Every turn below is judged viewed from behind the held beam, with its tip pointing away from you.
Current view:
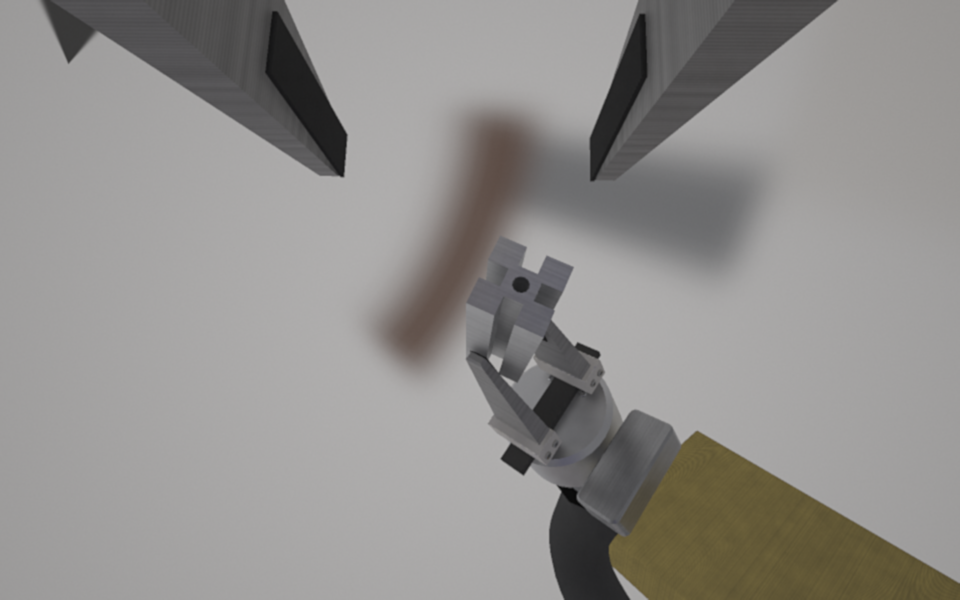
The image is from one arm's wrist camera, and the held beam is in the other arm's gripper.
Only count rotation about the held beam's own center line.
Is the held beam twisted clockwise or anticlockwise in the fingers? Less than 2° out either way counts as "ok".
Clockwise

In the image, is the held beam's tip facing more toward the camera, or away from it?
Toward

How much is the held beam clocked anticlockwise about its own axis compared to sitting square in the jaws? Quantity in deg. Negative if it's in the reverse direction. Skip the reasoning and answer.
-10
